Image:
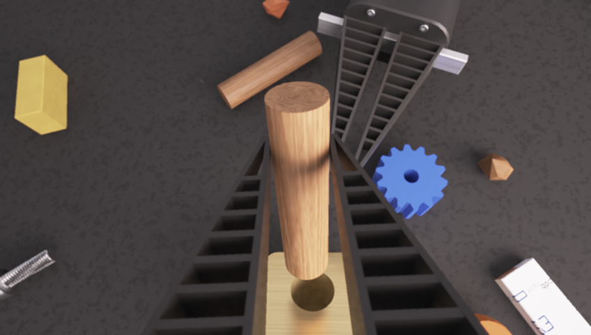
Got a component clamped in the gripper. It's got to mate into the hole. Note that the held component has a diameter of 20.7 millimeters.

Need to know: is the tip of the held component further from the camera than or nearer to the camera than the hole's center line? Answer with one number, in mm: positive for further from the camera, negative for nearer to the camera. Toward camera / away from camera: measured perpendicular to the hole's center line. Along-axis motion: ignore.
2.8
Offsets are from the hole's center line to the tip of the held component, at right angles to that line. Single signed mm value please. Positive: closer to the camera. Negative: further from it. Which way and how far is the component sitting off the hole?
-2.8
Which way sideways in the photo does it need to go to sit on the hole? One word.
right
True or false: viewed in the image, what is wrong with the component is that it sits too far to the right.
False
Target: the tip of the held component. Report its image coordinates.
[306, 260]
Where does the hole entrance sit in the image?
[312, 289]
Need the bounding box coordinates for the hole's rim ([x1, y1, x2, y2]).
[290, 270, 334, 311]
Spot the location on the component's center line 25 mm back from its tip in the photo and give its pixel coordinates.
[304, 226]
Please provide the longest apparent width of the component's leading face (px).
43
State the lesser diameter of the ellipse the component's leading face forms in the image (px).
36
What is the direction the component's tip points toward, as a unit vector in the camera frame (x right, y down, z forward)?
[0.05, 0.77, 0.64]
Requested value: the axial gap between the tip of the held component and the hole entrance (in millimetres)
22.7
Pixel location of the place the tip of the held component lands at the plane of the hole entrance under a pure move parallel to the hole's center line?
[307, 285]
